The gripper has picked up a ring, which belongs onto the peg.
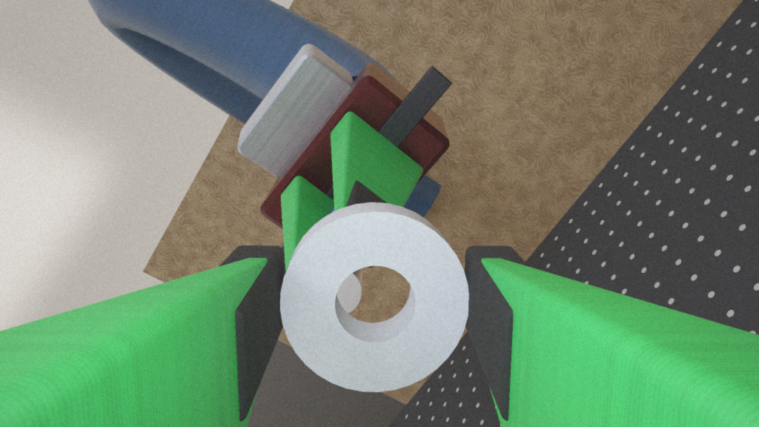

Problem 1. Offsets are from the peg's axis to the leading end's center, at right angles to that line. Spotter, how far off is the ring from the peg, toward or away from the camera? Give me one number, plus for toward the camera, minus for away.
+17.5 mm
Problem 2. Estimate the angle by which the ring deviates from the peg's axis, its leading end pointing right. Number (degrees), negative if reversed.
-2
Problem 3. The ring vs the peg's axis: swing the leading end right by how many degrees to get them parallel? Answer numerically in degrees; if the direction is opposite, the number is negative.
2
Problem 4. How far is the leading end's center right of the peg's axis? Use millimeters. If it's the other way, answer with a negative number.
9.2
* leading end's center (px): (373, 287)
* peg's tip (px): (335, 291)
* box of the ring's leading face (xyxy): [286, 202, 459, 368]
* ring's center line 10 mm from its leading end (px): (375, 303)
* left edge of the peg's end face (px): (309, 289)
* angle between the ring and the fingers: 2°
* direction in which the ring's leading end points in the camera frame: [-0.05, -0.19, 0.98]
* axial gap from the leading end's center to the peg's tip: 45.8 mm
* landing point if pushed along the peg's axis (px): (373, 237)
